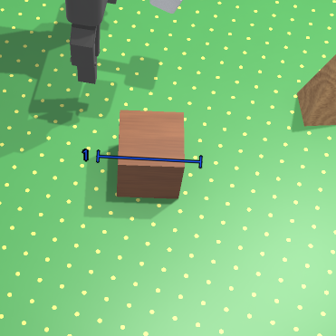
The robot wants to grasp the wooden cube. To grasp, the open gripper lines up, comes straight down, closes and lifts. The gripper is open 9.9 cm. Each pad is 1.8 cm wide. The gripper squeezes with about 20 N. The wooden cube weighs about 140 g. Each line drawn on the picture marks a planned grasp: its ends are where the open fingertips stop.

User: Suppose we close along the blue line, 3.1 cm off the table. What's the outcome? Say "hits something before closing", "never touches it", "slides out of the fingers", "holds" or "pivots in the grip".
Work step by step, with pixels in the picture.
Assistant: Open fingertips: (98, 156) and (200, 161)
Way in: clear.
The fingers overlap it by 3.0 cm from their tips.
Width at the pads: 6.0 cm
Once gripped, the pads press on it head-on.
Weight: about 140 g
Center of mass: (149, 155), 0.5 cm horizontally from the middle of where it's gripped
The pads can hold that.
Answer: holds
